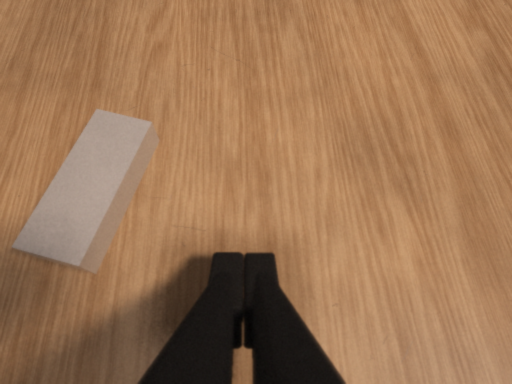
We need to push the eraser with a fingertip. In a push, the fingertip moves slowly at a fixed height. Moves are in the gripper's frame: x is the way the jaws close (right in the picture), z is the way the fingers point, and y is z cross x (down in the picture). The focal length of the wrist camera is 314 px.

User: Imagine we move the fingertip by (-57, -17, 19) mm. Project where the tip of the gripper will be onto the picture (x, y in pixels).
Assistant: (80, 195)

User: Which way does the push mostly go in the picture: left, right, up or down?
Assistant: left

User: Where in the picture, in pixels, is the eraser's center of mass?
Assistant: (96, 186)

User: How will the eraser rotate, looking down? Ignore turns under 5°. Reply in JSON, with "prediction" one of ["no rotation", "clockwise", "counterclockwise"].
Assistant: {"prediction": "clockwise"}
